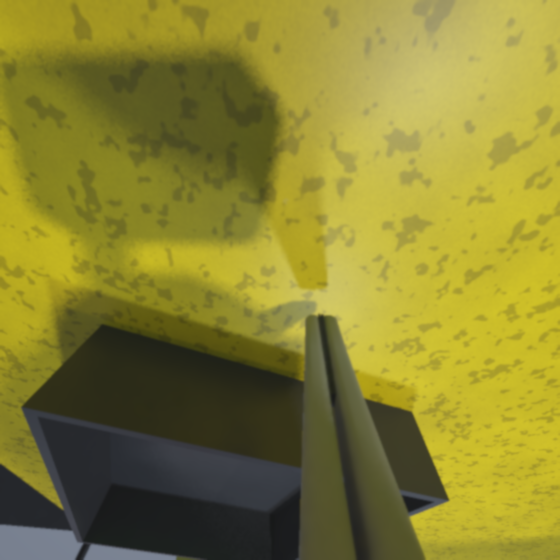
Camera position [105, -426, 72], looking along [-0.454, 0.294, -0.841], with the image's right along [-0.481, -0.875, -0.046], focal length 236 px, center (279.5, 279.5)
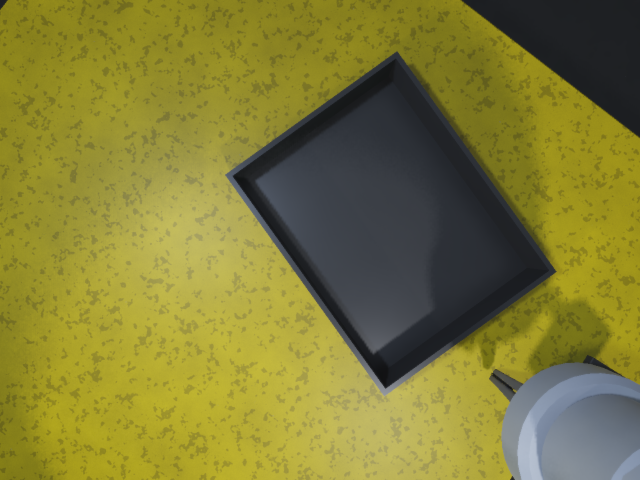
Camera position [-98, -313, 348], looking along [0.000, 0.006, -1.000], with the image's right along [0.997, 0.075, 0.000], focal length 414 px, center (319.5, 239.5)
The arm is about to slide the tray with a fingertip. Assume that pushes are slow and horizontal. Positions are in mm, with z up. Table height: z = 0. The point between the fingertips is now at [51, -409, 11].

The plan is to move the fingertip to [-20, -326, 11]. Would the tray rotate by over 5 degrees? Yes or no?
No
